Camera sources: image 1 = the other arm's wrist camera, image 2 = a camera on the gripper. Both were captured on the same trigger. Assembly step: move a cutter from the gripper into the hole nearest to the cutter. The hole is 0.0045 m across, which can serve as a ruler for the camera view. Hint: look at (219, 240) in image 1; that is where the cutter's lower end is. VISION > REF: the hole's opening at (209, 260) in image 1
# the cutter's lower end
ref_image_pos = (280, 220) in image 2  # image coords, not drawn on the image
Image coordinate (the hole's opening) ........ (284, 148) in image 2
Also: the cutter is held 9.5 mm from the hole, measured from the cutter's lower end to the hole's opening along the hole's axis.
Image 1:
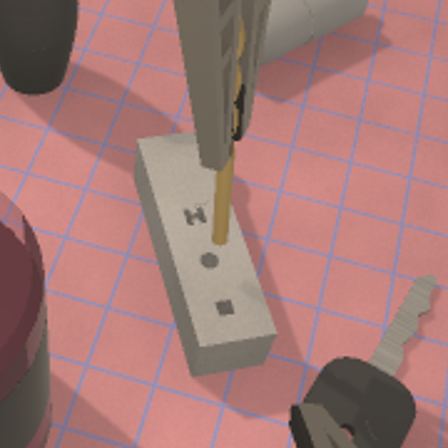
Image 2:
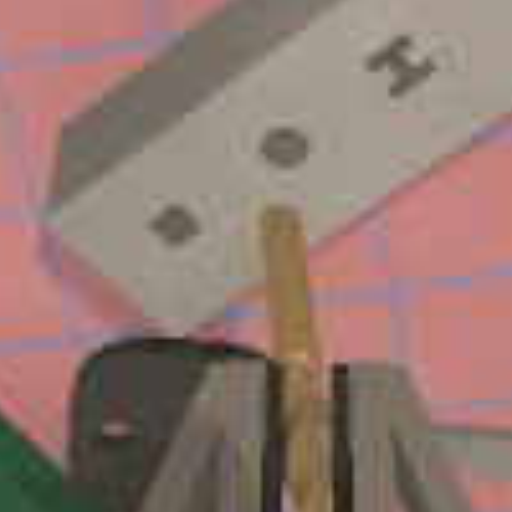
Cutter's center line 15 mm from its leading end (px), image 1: (223, 193)
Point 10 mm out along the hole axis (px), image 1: (215, 236)
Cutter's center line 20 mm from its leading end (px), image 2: (294, 337)
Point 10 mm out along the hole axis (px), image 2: (284, 211)
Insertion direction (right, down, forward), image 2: [-0.01, -0.55, 0.84]
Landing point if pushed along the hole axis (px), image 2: (280, 159)
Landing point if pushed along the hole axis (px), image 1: (213, 263)
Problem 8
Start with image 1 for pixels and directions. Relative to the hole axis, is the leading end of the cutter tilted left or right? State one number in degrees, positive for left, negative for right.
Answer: -7
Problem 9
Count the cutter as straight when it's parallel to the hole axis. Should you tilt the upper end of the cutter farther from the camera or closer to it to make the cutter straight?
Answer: closer
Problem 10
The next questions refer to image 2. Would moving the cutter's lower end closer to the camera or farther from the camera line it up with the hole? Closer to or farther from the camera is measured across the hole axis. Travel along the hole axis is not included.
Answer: Closer
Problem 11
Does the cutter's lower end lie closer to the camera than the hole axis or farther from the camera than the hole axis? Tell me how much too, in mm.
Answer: 1.2 mm farther
